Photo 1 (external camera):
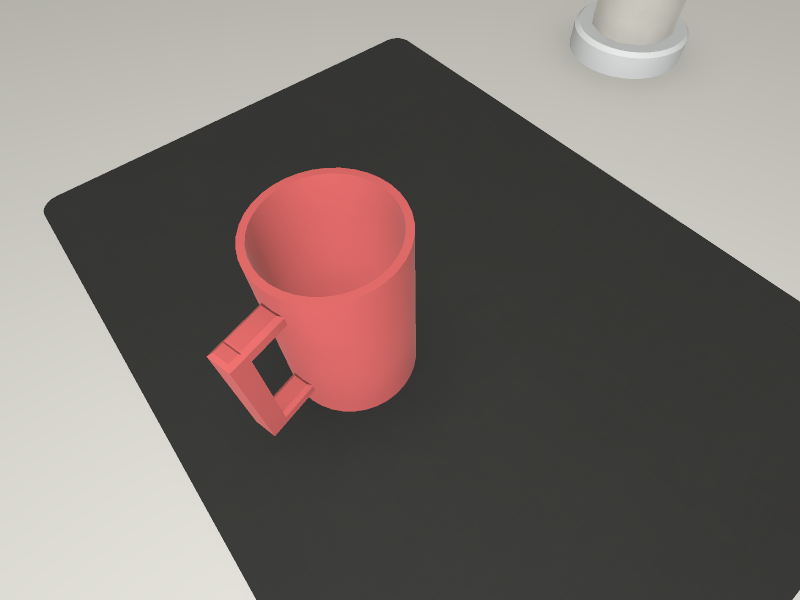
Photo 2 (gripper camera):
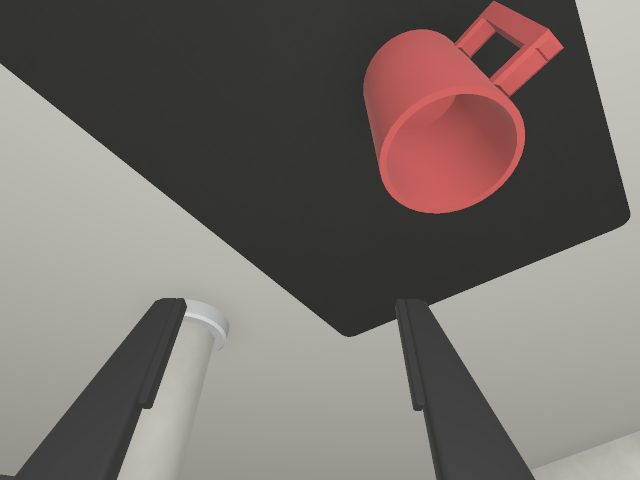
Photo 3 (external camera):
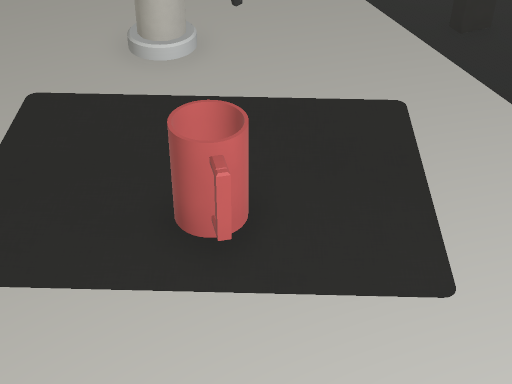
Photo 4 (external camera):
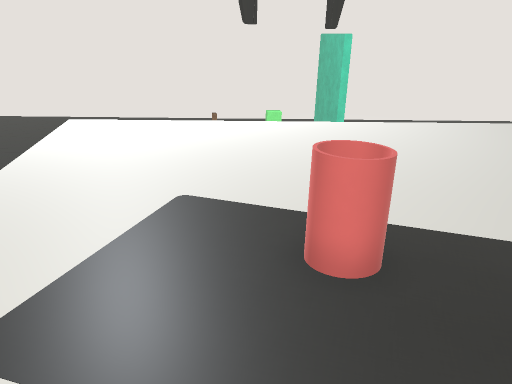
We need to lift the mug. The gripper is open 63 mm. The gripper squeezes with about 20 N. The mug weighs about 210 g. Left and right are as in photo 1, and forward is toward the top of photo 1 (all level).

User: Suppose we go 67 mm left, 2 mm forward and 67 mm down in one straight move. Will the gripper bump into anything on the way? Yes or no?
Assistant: No
